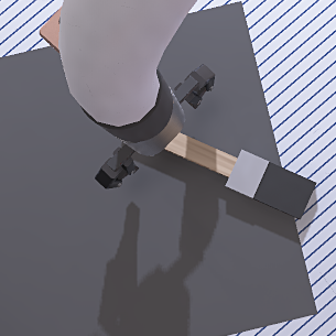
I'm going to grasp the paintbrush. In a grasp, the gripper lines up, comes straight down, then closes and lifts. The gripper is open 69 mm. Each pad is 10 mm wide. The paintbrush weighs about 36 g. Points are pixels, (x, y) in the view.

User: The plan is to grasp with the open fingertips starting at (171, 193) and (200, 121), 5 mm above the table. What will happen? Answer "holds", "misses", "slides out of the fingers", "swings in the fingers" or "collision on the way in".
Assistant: holds
